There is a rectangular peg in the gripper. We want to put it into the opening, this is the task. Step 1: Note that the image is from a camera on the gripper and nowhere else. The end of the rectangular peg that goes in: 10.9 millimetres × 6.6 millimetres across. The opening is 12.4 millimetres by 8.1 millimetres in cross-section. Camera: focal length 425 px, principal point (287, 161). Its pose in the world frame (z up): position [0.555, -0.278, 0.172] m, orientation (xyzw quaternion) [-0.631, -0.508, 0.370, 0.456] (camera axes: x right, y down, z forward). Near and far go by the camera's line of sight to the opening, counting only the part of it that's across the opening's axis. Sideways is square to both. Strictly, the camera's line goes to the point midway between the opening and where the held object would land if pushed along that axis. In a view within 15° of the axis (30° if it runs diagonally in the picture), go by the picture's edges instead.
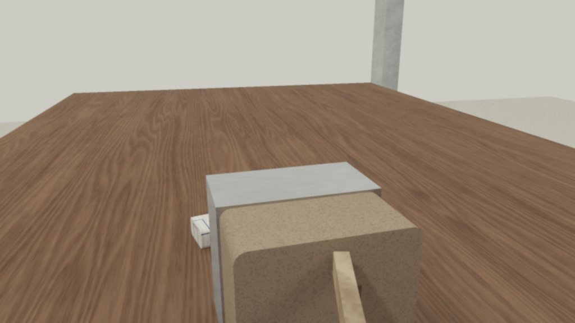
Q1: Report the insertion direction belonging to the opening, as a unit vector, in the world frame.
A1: [-1.00, -0.07, 0.00]

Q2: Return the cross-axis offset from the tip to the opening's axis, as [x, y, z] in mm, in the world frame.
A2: [-0.5, 7.5, -20.8]

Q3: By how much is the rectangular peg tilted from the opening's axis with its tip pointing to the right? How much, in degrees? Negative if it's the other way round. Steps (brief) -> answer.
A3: Tip at (340, 262)
30 mm back along its center line: (349, 307)
If it were straight, that would be at (373, 306)
The difference has a component of 20.5 px to the left
At about 2.81 px/mm, that's 20.5 / 2.81 = 7.3 mm
Its back end leans asin(7.3 / 30) = 14° that way, so its tip points to the right
So: 14

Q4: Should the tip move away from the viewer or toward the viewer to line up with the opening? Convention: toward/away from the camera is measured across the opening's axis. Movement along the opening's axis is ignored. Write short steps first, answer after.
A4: Tip at (340, 262), opening at (352, 298)
Gap along the axis ≈ 2.3 mm
Pushed straight in, it lands at (338, 260)
Its miss has a component of 39.1 px toward the viewer
Scale that way ≈ 1.81 px/mm
Offset = 39.1 / 1.81 = 21.6 mm
So: Away

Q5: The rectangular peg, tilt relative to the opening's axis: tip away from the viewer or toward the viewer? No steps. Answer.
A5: Away

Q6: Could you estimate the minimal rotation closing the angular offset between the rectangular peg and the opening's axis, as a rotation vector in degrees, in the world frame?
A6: [0, 0, 17]
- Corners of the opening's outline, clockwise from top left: (344, 288), (361, 285), (360, 308), (343, 311)
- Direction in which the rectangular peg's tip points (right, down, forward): [0.02, -0.30, 0.95]
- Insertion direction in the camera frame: [-0.27, -0.30, 0.91]
